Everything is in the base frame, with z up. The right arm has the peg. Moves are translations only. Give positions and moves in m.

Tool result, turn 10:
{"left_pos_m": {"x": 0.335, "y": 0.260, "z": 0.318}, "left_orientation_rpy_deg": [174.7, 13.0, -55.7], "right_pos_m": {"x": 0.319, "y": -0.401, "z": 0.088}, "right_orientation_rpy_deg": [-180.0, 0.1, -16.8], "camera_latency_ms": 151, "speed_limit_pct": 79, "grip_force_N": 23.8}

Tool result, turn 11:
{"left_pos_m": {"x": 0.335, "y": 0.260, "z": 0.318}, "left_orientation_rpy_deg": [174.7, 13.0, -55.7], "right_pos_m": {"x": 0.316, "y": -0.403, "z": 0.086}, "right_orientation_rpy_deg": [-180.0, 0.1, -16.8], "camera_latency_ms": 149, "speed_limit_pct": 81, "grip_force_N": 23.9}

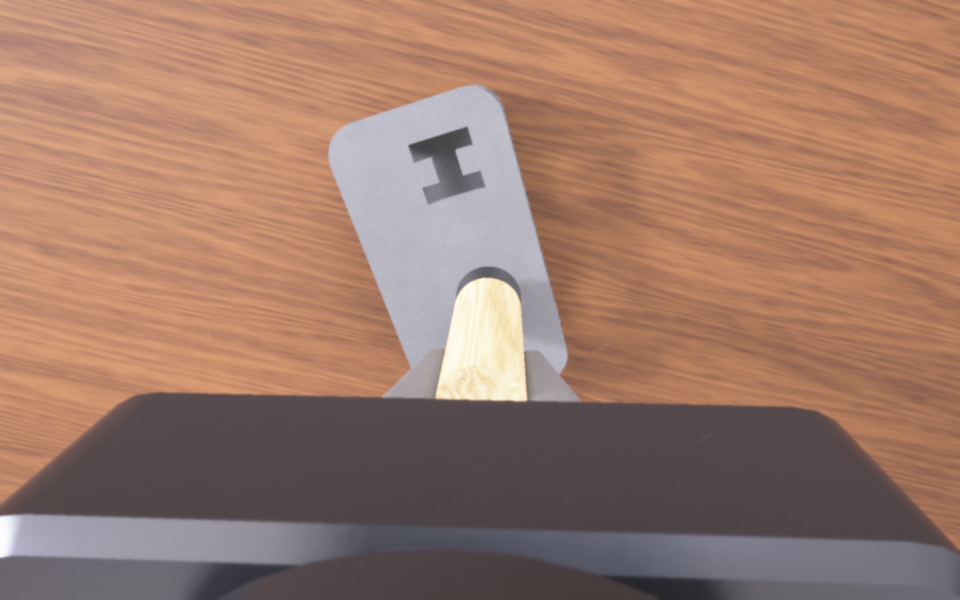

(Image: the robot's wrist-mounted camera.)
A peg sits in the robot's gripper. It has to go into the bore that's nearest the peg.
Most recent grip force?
23.9 N
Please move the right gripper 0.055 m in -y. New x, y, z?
{"x": 0.316, "y": -0.458, "z": 0.086}
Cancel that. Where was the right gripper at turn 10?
{"x": 0.319, "y": -0.401, "z": 0.088}
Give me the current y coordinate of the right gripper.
-0.403 m
